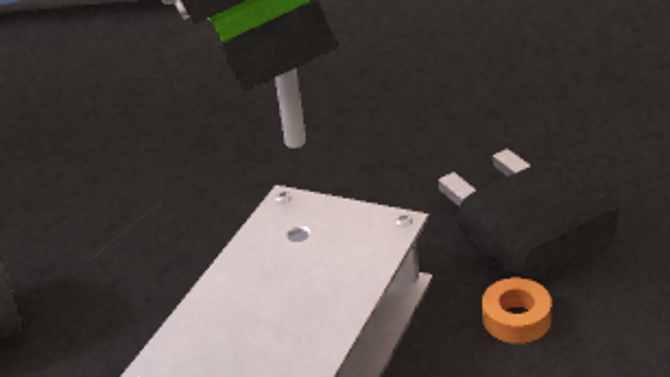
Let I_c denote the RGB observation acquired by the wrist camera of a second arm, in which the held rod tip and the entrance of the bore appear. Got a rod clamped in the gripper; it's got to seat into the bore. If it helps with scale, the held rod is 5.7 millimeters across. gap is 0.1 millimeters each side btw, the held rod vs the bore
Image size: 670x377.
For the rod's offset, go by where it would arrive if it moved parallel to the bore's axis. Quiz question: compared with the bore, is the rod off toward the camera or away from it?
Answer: Away from it
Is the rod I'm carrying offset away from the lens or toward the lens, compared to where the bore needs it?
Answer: It's offset away from the lens.
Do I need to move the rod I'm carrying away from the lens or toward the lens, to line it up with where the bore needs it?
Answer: I need to move it toward the lens.
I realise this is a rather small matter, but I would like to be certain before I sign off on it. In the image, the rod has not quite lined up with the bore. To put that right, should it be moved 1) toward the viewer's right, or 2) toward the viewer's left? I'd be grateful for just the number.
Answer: 2
